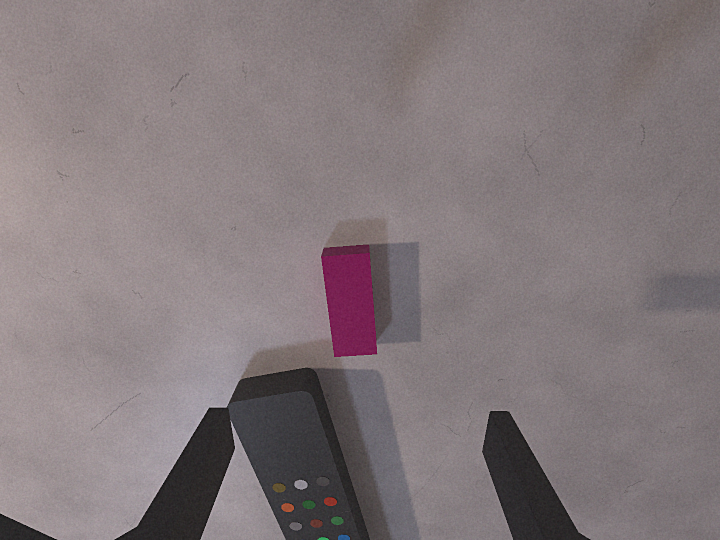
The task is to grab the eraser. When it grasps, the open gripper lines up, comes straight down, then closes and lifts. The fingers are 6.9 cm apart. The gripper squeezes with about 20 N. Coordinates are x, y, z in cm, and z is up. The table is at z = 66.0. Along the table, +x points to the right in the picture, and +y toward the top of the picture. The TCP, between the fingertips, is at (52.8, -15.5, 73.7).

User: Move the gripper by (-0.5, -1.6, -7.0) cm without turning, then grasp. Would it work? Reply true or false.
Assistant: true
